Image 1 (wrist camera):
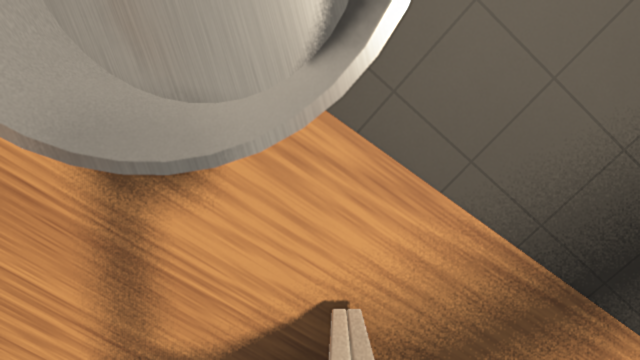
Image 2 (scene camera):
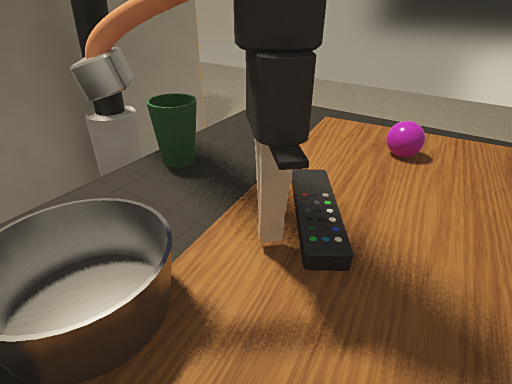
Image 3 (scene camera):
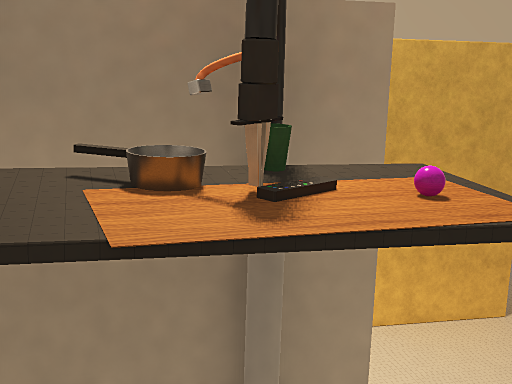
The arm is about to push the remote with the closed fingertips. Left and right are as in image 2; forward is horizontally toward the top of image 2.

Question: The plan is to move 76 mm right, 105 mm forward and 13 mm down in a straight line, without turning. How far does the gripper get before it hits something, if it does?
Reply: About 33 mm
